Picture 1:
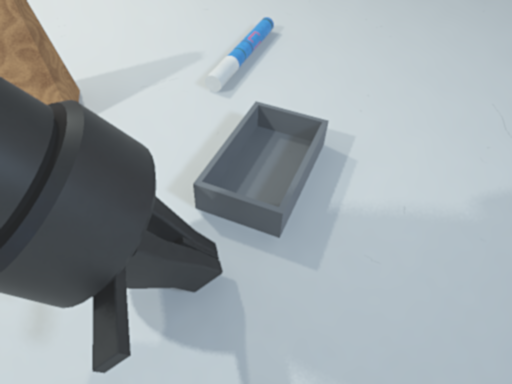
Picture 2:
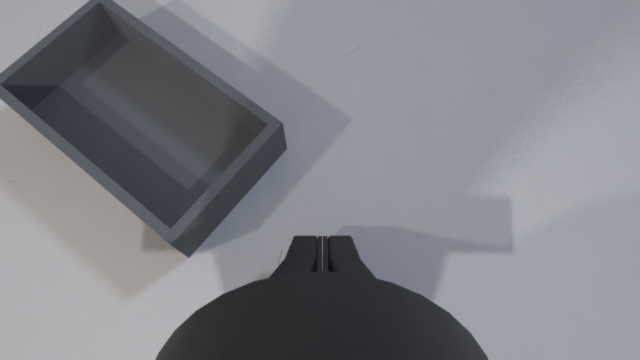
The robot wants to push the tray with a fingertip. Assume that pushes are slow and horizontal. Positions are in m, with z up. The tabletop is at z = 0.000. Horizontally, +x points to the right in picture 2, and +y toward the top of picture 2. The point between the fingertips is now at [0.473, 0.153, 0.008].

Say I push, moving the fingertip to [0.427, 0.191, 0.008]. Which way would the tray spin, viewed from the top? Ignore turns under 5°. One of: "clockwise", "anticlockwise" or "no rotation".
no rotation

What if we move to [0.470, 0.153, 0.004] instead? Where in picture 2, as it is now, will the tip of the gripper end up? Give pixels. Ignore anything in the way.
[315, 264]
